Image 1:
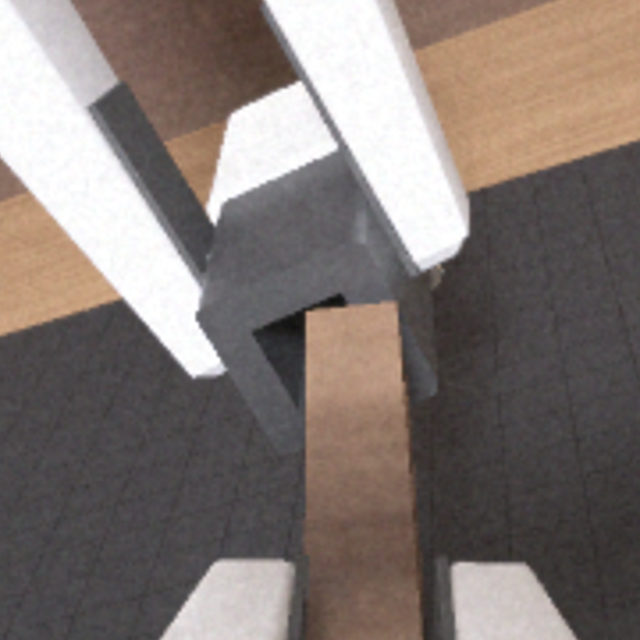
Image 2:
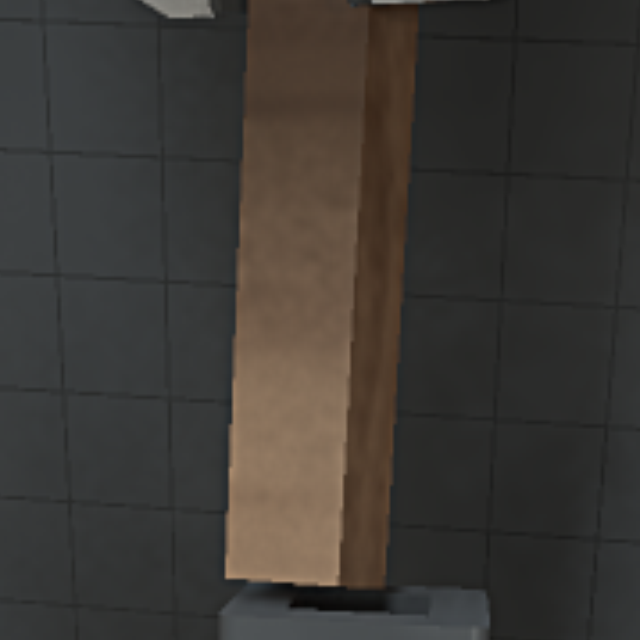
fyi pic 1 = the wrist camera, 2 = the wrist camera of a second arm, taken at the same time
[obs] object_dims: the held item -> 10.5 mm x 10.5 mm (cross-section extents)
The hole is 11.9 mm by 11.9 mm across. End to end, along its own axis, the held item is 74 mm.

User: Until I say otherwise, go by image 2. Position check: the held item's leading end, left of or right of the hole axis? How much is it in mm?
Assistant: left, 5 mm
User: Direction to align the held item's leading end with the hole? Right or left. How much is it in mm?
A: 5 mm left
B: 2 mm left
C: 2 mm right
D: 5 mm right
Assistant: D
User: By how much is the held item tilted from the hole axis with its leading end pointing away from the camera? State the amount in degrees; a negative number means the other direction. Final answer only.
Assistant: -7
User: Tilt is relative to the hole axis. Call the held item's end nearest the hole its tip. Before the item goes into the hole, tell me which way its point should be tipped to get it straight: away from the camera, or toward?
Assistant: Away
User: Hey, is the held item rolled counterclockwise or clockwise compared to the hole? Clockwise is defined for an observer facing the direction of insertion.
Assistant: clockwise
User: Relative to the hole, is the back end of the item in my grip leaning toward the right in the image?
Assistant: Yes
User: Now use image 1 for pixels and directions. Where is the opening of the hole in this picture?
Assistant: [319, 353]
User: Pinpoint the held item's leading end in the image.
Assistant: [357, 343]
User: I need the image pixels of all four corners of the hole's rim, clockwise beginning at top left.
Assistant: [250, 331], [341, 291], [386, 374], [298, 410]
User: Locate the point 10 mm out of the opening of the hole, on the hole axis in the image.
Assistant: [316, 395]
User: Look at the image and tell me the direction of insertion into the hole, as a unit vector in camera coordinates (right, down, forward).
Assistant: [-0.05, -0.61, 0.79]
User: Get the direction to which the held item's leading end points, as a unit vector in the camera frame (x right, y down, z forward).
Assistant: [-0.08, -0.70, 0.71]
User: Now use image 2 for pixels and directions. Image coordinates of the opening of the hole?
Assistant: [362, 601]
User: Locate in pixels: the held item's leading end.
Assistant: [306, 583]
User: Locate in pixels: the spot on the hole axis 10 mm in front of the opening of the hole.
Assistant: [365, 484]
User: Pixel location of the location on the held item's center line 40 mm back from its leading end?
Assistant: [331, 92]
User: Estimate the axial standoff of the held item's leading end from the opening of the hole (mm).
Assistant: 1 mm
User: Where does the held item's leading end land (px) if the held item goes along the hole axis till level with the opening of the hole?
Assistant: [306, 598]
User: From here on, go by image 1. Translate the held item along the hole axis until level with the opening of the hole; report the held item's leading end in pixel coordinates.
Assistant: [357, 338]
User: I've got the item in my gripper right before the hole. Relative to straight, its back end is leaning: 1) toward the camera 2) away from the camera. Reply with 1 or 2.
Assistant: 2
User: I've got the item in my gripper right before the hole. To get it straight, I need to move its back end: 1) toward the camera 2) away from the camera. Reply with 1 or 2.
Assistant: 1
